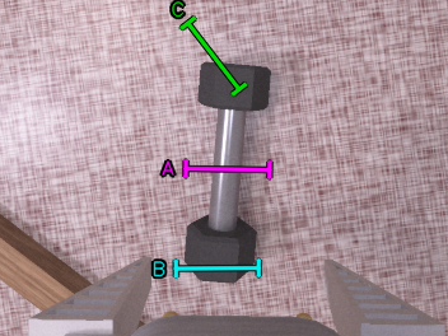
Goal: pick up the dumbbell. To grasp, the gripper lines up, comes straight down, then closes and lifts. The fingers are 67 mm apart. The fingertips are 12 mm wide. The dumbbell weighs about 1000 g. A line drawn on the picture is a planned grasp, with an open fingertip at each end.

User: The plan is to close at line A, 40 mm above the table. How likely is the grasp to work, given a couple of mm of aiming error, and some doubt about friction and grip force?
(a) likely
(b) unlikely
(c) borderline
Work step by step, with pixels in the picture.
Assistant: Open fingertips: [185, 168] and [269, 169]
Way in: clear.
Between the pads: nothing. They close 3 mm short of it.
Answer: b
